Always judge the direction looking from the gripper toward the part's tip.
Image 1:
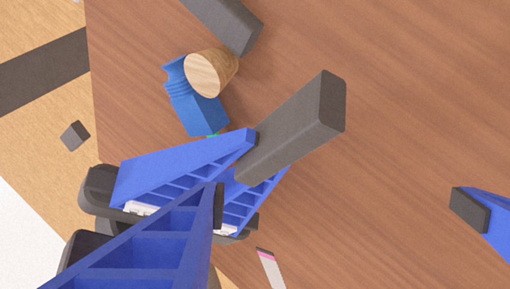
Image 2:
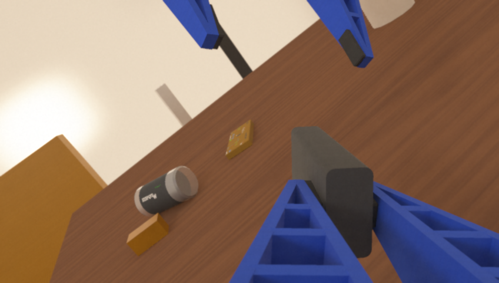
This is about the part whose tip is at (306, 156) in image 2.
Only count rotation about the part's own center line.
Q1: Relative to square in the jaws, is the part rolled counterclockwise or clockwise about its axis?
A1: Counterclockwise

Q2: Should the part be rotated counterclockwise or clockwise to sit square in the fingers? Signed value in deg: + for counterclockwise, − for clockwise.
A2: -4
